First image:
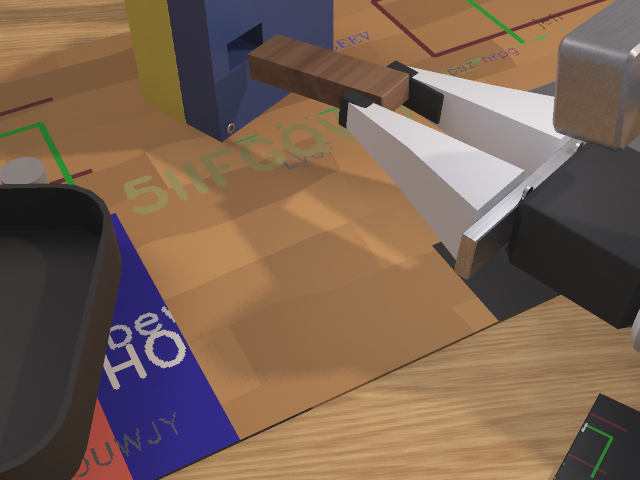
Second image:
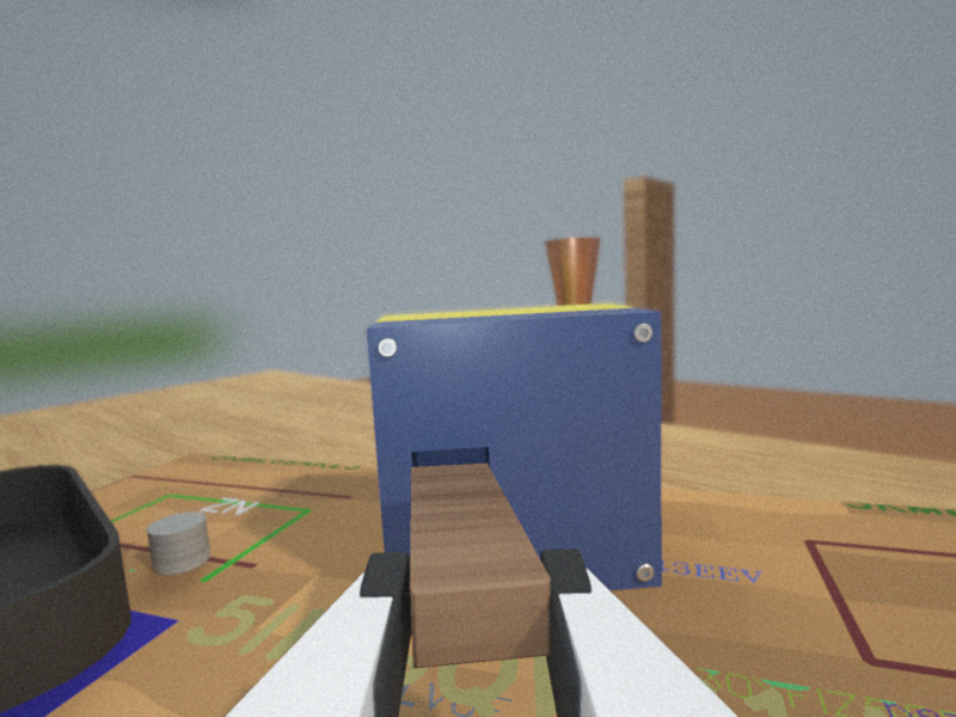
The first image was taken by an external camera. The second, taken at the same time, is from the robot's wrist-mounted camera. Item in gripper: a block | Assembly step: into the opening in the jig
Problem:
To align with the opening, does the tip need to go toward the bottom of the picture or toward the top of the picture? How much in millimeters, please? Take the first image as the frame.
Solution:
Up, 0.4 mm

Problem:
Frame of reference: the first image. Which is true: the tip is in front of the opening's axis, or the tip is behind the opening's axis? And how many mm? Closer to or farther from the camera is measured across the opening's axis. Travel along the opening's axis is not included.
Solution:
In front, 0.3 mm

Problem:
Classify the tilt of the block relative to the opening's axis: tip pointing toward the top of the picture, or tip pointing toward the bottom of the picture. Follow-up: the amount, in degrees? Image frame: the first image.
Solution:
Down, 5.8 degrees

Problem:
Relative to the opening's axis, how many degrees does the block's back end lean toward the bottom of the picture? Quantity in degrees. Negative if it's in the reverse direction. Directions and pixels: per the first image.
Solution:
-5.8
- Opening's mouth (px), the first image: (245, 46)
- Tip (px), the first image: (262, 55)
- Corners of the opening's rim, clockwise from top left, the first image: (226, 44), (261, 22), (263, 48), (229, 71)
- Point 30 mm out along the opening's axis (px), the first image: (298, 70)
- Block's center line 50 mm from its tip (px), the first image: (359, 86)
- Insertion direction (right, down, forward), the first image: [-0.77, -0.44, 0.46]
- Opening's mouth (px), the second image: (451, 472)
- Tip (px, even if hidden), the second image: (449, 486)
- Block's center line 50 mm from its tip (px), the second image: (469, 570)
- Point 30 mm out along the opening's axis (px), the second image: (452, 517)
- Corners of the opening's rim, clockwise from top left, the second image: (410, 451), (488, 446), (491, 492), (414, 497)
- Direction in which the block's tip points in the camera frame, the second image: [-0.12, -0.06, 0.99]
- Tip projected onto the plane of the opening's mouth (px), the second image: (449, 472)
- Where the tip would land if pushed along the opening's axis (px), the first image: (244, 47)

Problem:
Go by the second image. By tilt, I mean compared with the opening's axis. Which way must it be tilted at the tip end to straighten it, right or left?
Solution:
right

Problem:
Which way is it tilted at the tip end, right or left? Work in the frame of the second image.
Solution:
left

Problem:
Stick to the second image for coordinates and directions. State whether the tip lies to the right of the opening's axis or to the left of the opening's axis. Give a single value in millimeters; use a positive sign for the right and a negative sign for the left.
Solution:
-0.5

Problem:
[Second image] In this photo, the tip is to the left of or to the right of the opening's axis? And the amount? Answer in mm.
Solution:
Left, 0.5 mm

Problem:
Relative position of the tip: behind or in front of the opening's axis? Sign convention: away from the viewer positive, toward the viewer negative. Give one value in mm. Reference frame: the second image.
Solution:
0.1
